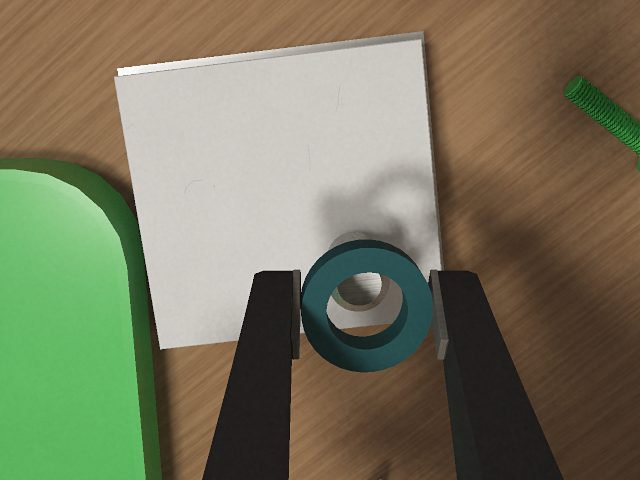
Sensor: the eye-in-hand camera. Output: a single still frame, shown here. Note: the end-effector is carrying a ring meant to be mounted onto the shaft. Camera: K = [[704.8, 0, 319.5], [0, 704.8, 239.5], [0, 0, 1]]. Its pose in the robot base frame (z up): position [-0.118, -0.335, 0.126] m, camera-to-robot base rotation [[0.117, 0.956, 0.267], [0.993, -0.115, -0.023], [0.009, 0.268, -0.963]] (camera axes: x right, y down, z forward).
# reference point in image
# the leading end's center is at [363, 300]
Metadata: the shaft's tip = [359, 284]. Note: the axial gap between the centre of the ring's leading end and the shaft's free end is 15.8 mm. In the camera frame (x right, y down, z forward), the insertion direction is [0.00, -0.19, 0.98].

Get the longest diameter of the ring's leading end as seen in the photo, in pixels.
127
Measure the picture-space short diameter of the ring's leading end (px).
118
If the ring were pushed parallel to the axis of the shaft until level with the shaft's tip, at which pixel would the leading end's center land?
[358, 277]
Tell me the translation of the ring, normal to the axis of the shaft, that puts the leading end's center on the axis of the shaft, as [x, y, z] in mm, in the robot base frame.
[1.3, 0.0, 0.1]
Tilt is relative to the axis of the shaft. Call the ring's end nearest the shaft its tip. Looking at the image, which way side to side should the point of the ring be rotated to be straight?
Right
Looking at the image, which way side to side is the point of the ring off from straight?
Left
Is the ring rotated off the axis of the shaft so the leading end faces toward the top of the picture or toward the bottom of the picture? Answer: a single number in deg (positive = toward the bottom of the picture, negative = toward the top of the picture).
-4
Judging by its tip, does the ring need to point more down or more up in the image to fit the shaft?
down
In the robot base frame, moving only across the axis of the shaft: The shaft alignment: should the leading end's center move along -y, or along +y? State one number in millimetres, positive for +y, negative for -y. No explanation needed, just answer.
0.0
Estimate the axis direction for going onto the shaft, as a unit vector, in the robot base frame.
[0.08, 0.00, -1.00]
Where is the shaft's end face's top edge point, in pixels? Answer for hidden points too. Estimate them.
[359, 262]
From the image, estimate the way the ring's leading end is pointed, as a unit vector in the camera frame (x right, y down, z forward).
[-0.05, -0.26, 0.96]
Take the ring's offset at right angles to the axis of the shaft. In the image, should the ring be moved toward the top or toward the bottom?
Bottom
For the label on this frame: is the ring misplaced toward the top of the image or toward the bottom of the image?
Top
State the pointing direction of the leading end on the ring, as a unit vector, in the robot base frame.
[0.00, -0.04, -1.00]
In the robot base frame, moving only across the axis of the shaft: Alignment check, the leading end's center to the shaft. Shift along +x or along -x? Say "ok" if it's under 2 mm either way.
ok
